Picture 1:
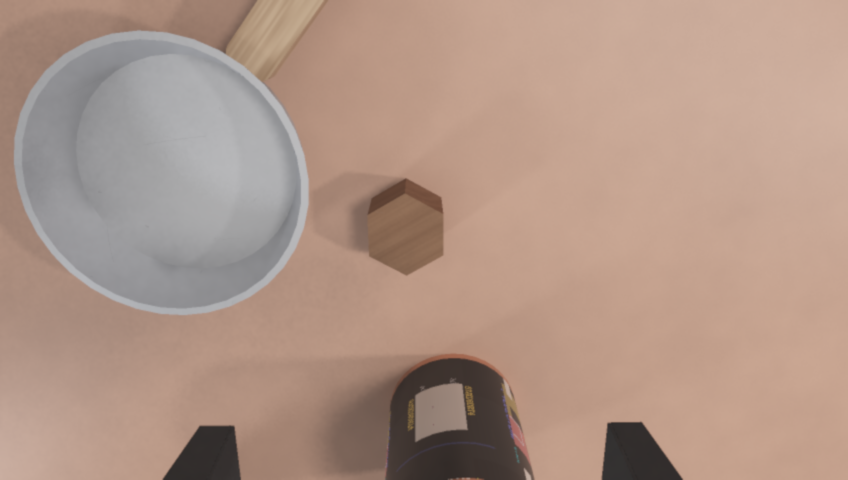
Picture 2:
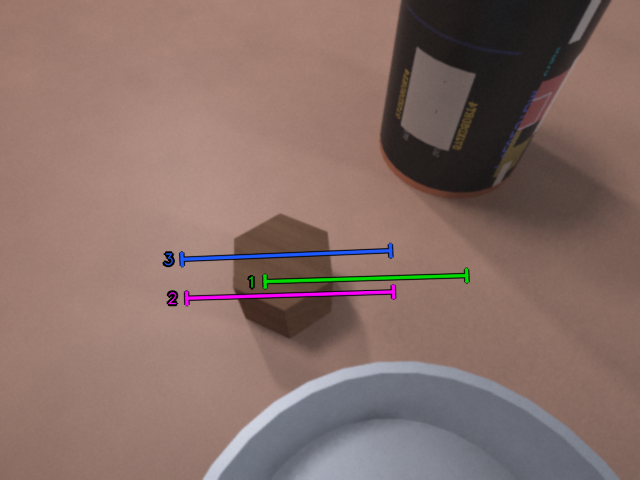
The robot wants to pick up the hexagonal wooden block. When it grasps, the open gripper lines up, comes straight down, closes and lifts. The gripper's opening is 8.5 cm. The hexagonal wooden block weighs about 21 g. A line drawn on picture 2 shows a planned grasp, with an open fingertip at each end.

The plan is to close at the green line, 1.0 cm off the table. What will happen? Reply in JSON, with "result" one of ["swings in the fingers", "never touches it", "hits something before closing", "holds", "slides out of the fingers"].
{"result": "hits something before closing"}

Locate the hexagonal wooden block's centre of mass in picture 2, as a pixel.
[285, 276]
